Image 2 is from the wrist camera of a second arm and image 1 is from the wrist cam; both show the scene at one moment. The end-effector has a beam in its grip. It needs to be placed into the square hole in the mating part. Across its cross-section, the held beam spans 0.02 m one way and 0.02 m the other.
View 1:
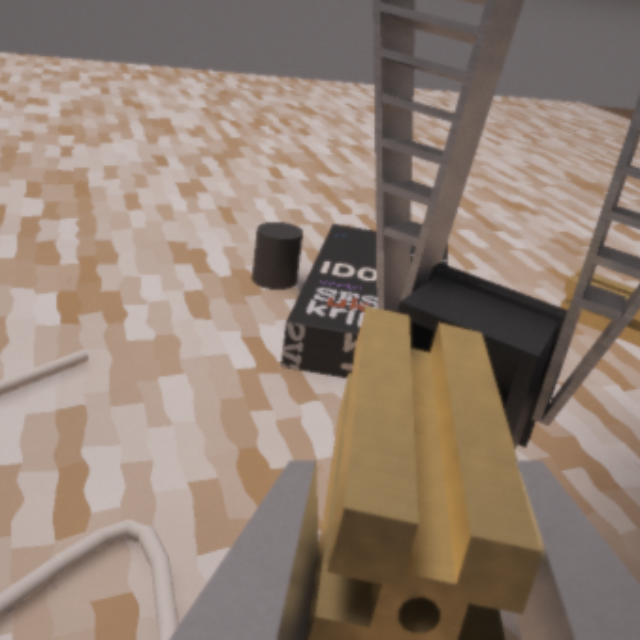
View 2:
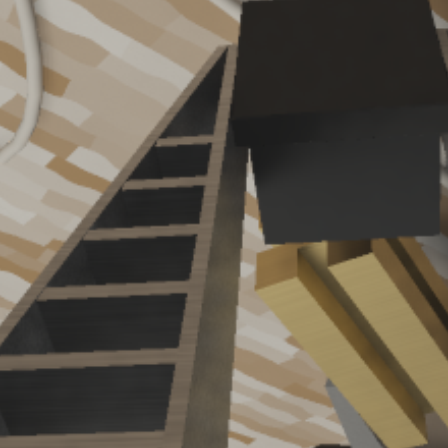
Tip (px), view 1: [409, 372]
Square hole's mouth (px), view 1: [447, 394]
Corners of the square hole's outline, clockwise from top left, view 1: [409, 320], [518, 365], [485, 469], [381, 421]
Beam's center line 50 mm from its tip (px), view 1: [418, 596]
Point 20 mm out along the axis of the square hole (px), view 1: [407, 442]
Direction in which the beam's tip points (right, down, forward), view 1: [0.00, -0.21, 0.98]
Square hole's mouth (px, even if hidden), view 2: [346, 178]
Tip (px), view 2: [311, 222]
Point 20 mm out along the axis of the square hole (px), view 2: [353, 260]
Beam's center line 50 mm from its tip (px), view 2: [429, 382]
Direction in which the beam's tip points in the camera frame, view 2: [-0.48, -0.73, -0.49]
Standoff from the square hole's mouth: 5.8 mm
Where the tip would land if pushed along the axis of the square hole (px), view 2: [308, 197]
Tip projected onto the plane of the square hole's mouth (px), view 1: [420, 362]

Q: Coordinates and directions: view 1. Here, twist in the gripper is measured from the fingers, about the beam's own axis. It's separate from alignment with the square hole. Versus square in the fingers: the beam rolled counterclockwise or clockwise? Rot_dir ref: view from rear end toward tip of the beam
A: Clockwise

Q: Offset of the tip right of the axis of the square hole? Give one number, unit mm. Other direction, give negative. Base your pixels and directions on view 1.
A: -5.0

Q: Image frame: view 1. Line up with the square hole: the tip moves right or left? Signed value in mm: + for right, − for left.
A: +5.0

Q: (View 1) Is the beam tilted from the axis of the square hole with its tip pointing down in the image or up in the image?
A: Up

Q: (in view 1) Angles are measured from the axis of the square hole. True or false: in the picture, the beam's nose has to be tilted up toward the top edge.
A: False

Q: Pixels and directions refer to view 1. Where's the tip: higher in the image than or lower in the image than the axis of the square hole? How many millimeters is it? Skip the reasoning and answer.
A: Higher, 5.2 mm

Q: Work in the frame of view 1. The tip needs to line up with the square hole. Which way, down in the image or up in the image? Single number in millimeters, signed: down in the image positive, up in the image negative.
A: +5.2
